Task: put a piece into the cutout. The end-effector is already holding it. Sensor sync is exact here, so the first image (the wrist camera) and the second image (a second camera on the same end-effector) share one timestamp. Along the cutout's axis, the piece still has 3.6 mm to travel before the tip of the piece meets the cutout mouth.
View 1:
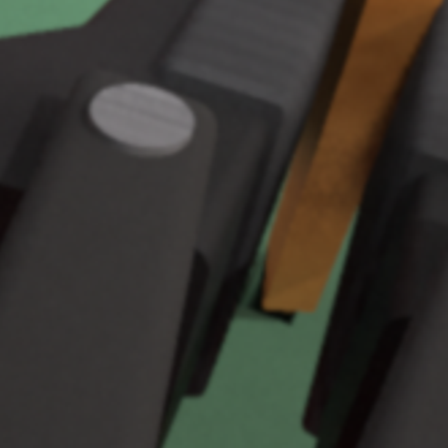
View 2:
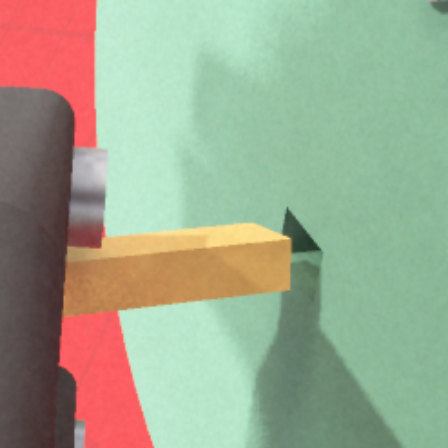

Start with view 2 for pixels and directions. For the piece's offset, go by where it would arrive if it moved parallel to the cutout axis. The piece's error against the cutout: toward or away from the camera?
Toward
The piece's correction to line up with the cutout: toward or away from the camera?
Away
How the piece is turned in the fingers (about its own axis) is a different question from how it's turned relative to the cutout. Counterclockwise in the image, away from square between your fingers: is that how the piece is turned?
Yes
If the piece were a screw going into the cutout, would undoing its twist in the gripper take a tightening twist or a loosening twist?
It would take a tightening twist of 14 degrees.
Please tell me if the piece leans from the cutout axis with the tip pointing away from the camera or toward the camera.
away
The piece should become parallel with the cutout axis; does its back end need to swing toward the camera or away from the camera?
away
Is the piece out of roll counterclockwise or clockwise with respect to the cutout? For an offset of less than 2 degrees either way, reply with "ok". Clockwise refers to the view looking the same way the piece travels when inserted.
counterclockwise
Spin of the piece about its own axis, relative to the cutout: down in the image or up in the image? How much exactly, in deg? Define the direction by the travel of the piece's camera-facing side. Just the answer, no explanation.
up, 20 degrees
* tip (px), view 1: (290, 275)
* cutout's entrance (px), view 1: (279, 281)
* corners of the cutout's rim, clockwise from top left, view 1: (268, 239), (321, 260), (291, 325), (236, 304)
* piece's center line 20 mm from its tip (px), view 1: (331, 162)
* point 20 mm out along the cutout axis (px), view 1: (311, 155)
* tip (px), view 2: (270, 255)
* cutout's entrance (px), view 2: (299, 253)
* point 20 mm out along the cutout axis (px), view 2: (91, 276)
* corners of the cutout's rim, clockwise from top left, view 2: (286, 206), (323, 252), (312, 302), (277, 254)
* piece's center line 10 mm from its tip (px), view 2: (168, 266)
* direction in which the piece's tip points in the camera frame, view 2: [0.96, -0.09, 0.26]
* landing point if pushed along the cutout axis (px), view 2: (307, 251)
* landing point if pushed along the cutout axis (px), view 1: (285, 296)
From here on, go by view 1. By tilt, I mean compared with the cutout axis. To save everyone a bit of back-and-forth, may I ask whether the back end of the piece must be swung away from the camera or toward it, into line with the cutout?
Away
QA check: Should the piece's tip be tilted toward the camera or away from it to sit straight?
The tip should be tilted 5° toward the camera.
